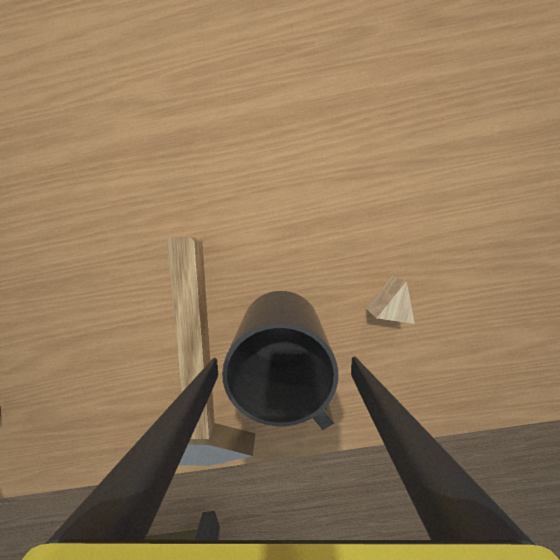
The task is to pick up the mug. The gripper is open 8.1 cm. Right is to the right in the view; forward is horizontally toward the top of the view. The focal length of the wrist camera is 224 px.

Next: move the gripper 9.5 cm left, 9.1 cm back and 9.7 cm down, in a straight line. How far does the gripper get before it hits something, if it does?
About 10.0 cm

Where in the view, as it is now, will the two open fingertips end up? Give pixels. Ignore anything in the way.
(162, 387) and (234, 386)
